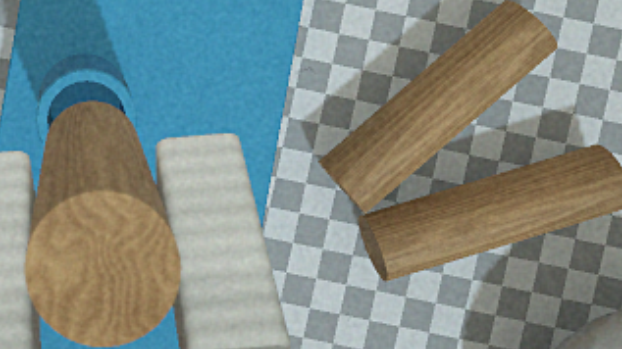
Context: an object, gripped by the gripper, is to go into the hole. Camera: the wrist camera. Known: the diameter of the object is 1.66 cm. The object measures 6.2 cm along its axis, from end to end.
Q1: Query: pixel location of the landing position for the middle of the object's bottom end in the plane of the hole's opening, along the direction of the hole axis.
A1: x=86, y=101
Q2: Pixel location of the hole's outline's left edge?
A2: x=47, y=119
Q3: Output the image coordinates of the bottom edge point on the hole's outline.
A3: x=86, y=158
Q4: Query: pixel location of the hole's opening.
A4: x=86, y=119
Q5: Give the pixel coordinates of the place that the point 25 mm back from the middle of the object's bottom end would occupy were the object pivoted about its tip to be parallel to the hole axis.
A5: x=97, y=189
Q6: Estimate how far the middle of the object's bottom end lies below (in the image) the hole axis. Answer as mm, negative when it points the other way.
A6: -4.1
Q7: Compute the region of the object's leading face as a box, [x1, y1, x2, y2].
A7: [45, 101, 139, 195]
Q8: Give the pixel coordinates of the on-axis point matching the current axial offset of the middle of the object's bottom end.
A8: x=92, y=171
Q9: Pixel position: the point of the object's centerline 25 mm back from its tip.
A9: x=95, y=183
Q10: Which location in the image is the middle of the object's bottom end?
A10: x=92, y=148
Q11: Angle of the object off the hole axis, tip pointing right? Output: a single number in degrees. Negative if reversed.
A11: 1
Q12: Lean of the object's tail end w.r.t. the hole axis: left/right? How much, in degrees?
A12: 1 deg left
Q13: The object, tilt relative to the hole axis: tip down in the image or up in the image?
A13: down
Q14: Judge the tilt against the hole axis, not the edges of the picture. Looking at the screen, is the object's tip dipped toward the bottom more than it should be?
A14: Yes
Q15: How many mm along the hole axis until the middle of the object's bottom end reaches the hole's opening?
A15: Hard to tell when looking along the axis: probably 39 to 60 mm. A side view would help.
